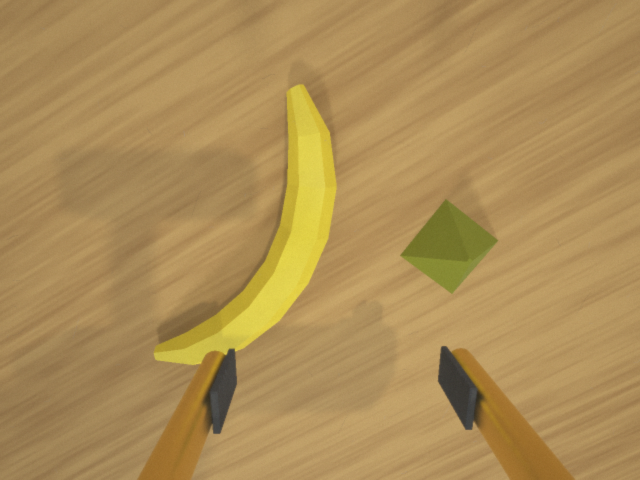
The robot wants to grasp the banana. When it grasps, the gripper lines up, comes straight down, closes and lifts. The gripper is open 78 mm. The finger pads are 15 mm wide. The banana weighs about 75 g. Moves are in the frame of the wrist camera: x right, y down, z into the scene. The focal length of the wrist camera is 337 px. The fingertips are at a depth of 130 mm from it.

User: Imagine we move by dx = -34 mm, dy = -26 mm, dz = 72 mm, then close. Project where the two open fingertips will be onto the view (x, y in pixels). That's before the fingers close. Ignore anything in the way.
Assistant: (209, 276) and (339, 275)

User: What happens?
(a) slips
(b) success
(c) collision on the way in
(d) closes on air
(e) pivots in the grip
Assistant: b
